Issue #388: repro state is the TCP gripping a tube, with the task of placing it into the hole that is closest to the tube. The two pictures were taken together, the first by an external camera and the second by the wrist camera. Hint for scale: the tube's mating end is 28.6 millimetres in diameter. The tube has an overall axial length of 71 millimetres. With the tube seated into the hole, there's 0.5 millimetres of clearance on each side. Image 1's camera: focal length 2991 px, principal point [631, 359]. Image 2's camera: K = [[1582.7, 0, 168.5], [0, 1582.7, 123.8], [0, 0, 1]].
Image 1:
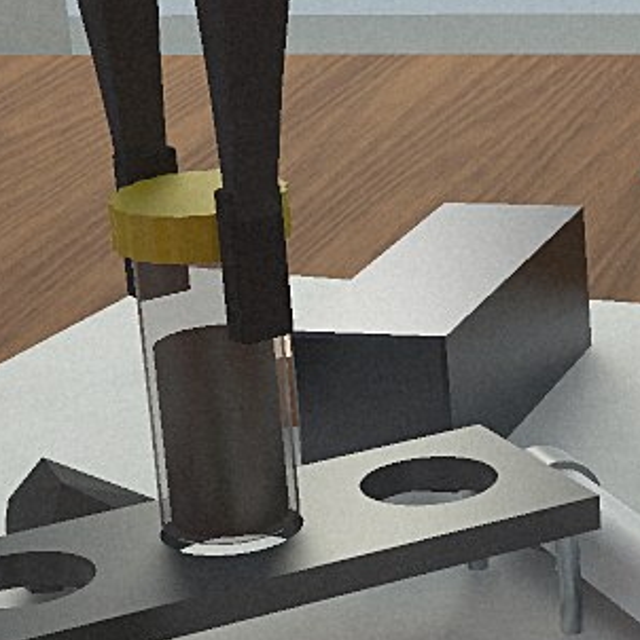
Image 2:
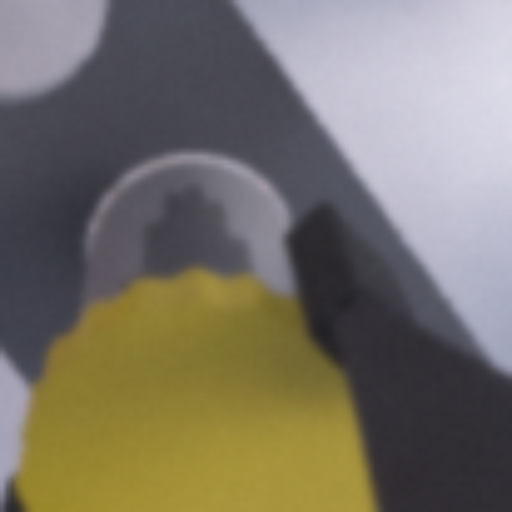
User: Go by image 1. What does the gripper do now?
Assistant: It's lined up and straight, so guide it straight in.
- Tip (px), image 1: [231, 521]
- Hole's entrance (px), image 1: [231, 528]
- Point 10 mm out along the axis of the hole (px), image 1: [227, 482]
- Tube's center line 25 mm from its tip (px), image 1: [219, 408]
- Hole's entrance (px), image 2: [192, 257]
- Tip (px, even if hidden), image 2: [192, 260]
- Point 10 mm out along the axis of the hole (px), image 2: [193, 278]
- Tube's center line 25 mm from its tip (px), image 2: [195, 320]
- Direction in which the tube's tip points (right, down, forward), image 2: [0.00, -0.21, 0.98]
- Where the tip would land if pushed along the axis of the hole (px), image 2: [192, 257]
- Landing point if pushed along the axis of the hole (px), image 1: [232, 528]
